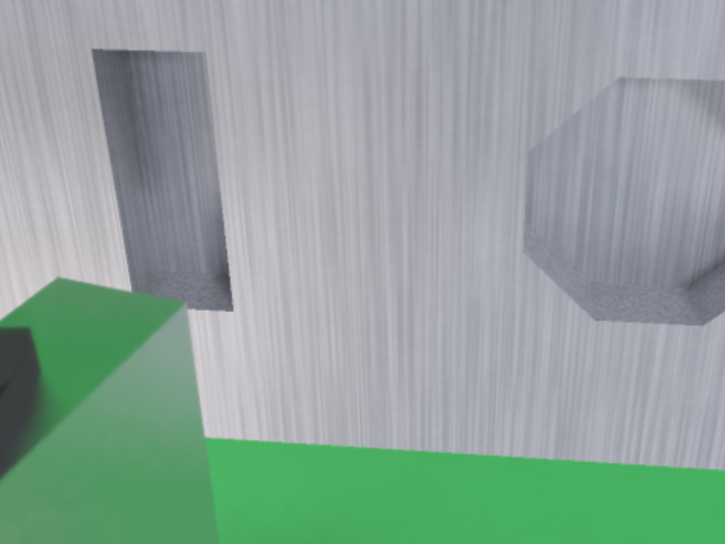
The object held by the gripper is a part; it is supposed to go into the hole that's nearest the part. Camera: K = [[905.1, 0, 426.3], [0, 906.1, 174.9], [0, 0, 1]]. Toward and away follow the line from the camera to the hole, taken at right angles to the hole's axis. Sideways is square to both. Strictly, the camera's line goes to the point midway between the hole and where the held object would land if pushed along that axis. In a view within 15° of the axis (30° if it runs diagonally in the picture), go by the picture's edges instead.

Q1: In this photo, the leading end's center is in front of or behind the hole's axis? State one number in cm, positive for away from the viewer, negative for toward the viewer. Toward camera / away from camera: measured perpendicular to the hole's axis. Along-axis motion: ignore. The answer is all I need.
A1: 0.1
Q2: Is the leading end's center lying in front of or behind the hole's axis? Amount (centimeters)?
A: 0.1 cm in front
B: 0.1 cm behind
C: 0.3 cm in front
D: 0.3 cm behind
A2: B
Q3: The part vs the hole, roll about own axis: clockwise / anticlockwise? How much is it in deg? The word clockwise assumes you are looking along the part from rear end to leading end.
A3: 0 degrees
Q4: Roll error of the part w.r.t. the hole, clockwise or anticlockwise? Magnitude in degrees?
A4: 0 degrees
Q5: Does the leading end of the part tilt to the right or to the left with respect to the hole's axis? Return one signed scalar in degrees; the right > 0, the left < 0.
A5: 12
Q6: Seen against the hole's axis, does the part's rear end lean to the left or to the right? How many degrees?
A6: 12 degrees left
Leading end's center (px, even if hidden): x=152, y=447
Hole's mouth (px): x=167, y=188
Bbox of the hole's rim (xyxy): [91, 48, 233, 311]
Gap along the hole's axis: 4.1 cm
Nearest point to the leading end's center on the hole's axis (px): x=27, y=368
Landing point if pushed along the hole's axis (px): x=253, y=250
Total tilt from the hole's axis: 14 degrees
